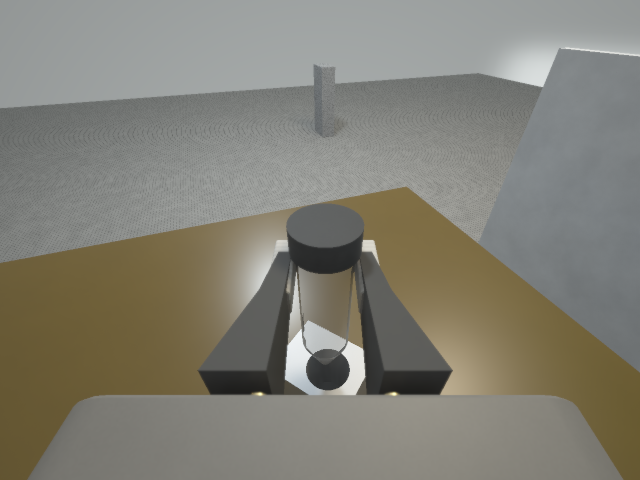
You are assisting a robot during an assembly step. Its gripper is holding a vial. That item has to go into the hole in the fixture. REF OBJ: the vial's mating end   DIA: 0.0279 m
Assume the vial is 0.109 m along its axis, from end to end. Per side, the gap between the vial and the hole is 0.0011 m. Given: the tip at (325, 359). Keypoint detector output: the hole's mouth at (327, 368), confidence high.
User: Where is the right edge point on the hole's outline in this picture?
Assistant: (349, 368)
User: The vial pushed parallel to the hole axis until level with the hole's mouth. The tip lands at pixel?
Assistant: (325, 367)
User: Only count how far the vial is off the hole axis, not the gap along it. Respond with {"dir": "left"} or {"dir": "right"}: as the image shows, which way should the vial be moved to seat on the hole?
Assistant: {"dir": "right"}
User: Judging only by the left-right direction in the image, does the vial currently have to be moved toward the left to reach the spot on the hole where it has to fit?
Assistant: No
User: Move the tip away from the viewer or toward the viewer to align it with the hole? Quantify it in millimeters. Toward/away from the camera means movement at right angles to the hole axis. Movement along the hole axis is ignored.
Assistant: Toward, 0.6 mm
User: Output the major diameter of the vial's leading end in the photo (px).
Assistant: 10 px
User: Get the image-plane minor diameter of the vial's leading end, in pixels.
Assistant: 10 px
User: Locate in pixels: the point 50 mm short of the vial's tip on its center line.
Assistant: (325, 311)
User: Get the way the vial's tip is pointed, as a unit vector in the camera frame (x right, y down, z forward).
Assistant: [0.00, 0.78, 0.63]
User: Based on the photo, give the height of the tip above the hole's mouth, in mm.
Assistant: 9.8 mm
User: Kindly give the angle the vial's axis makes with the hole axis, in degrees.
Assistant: 0.0°
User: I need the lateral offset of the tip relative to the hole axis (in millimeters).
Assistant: 1.9 mm
